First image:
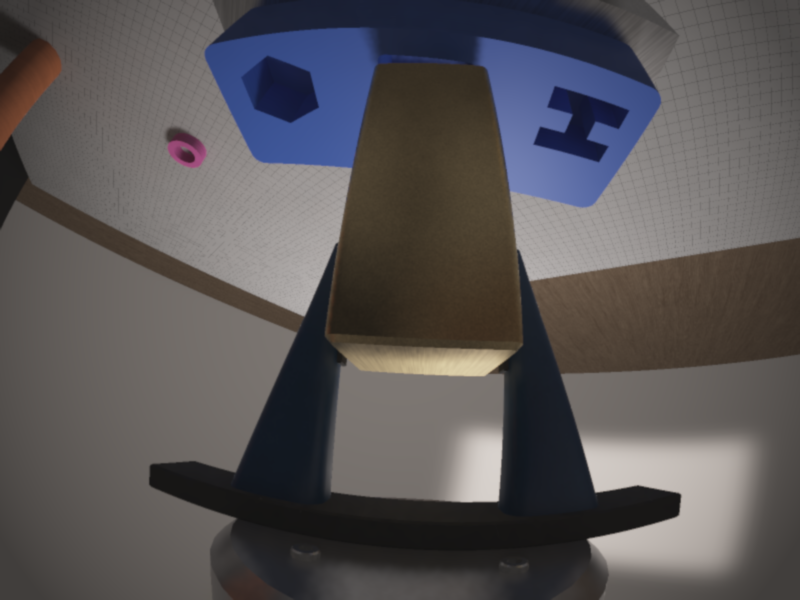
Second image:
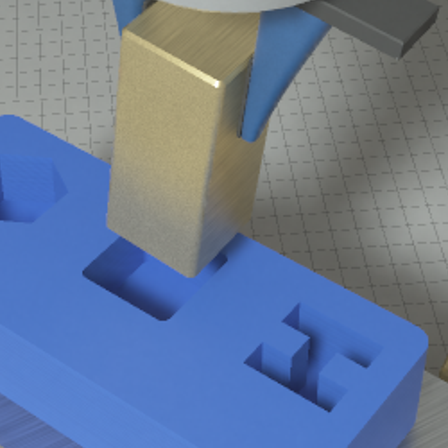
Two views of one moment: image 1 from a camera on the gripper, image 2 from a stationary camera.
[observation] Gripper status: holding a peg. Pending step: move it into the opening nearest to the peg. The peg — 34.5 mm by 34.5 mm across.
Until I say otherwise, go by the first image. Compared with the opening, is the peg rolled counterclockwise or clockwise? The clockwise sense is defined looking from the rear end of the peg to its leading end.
counterclockwise
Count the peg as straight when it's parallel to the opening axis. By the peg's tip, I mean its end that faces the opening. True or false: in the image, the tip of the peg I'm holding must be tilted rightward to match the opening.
True
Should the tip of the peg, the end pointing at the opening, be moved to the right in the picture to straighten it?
Yes
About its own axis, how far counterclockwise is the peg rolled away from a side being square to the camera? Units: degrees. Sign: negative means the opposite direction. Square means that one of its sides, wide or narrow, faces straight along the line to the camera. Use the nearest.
0
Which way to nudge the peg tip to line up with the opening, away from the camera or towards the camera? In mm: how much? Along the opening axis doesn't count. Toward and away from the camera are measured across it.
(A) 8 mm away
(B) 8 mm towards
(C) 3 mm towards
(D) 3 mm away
A
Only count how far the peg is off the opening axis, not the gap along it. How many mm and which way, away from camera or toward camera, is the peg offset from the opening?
8 mm toward the camera.
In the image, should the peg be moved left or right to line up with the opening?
Left
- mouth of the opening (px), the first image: (425, 95)
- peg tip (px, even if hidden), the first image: (430, 104)
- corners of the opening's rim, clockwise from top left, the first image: (377, 54), (477, 64), (465, 135), (383, 124)
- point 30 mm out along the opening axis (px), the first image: (412, 146)
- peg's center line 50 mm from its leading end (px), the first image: (428, 226)
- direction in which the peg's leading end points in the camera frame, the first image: [0.06, -0.94, 0.35]
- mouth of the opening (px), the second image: (155, 266)
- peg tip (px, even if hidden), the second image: (178, 222)
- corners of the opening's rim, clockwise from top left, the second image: (78, 273), (146, 212), (230, 258), (164, 323)
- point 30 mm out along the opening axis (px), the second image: (153, 198)
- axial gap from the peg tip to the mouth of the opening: 16 mm
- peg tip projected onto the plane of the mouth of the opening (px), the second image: (179, 257)
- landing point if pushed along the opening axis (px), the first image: (436, 80)
